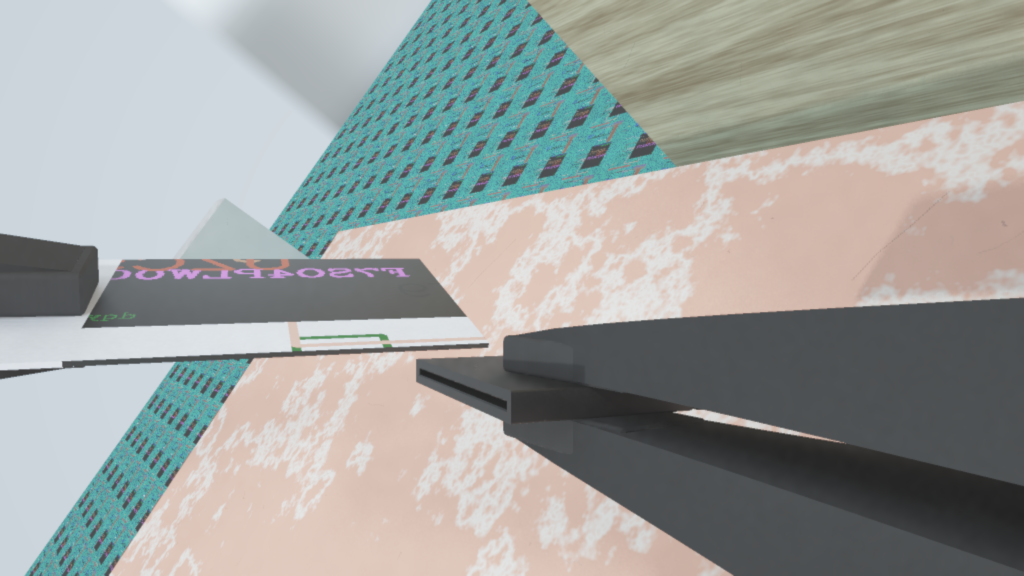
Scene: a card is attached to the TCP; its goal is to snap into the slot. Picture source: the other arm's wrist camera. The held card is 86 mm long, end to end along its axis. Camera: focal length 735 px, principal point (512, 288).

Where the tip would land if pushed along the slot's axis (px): (455, 295)
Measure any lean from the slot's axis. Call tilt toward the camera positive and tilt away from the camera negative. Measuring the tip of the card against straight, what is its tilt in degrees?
+3°
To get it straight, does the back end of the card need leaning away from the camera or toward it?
Toward the camera
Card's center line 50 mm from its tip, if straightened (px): (169, 296)
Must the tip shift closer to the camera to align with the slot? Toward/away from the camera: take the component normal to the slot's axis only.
No
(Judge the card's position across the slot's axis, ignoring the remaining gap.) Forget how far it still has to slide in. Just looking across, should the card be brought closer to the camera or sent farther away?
farther away
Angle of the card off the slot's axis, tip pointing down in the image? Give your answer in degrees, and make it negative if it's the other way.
-1
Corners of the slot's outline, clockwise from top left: (419, 368), (504, 400), (504, 409), (419, 374)
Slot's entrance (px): (454, 385)
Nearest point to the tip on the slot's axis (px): (448, 386)
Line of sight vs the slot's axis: 72°
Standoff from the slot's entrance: 1.4 mm
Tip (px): (449, 295)
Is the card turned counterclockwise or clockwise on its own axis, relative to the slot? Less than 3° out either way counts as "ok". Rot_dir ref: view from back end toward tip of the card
Clockwise
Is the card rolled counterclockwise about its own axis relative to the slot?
No
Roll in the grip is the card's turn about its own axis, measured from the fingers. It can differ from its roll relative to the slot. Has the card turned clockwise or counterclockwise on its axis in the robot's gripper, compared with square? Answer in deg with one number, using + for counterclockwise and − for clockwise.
0
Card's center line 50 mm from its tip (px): (170, 301)
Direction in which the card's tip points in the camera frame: [0.94, -0.02, 0.33]
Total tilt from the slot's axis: 3°
